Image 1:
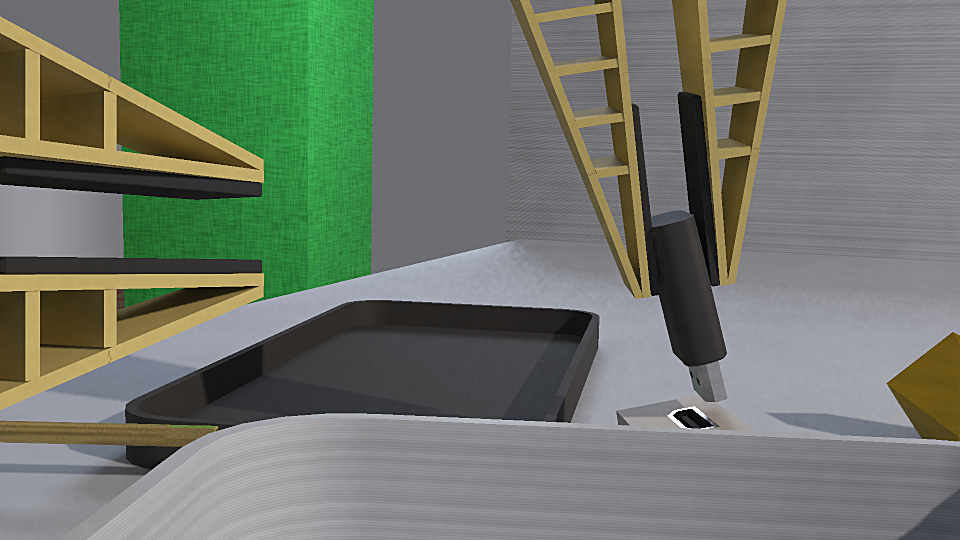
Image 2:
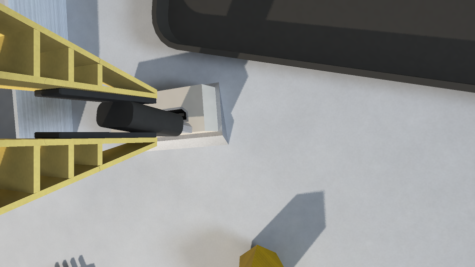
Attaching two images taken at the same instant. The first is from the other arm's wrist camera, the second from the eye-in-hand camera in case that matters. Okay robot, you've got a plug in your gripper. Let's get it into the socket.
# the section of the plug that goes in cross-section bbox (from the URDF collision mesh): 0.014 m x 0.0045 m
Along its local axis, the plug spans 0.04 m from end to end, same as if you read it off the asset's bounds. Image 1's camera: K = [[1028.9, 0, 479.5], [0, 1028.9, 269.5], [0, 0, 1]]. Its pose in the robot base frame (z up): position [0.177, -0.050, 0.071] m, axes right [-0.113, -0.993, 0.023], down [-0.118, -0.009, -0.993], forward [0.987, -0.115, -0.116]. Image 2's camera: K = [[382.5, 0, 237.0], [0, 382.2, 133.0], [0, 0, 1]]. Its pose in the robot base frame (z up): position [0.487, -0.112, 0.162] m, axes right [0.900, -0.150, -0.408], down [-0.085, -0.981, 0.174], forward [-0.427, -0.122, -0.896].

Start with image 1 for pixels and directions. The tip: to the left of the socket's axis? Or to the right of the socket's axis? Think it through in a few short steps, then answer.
Tip at (709,393), socket at (690,419)
Gap along the axis ≈ 3.3 mm
Pushed straight in, it lands at (711,407)
Its miss has a component of 21.7 px to the right
Scale that way ≈ 4.7 px/mm
Offset = 21.7 / 4.7 = 4.6 mm
Answer: Right

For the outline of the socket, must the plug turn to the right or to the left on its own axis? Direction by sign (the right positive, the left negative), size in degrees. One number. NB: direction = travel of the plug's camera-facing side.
5

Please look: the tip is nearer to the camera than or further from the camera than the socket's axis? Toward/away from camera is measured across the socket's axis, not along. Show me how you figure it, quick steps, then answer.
Image 1: tip at (709,393), socket at (690,419)
Image 2: tip at (179,128), socket at (172,115)
Let g be the gap along the axis, d the offset away from image 1's camera, and s the offset to the right in image 1
s ≈ 4.6 mm
In image 1 it looks 5.2 mm out along the axis: 0.95 g + 0.3 d = 5.2
In image 2 it looks -3.3 mm out along the axis: 0.58 g - 0.81 d + 0.09 s = -3.3
Solving: g = 3.3 mm, d = 6.9 mm
Answer: Further

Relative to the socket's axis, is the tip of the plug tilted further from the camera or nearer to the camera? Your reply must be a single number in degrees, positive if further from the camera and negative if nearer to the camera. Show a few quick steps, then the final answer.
If it were straight, the plug would be seen about 74° from end-on
It's seen about 72° from end-on
Its rear end leans 74 - 72 = 2° nearer to the camera, so its tip points further from the camera
Answer: 2

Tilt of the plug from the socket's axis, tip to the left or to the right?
Right

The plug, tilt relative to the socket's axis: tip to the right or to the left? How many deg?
Right, 6°
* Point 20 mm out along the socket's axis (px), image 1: (678,328)
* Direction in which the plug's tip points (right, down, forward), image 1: [0.26, 0.95, 0.15]
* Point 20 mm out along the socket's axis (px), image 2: (144,113)
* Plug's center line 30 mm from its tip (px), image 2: (133,118)
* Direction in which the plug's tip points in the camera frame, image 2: [0.44, 0.11, 0.89]
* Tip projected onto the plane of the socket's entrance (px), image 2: (183,128)

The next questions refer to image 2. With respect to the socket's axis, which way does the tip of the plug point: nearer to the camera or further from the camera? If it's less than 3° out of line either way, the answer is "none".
none
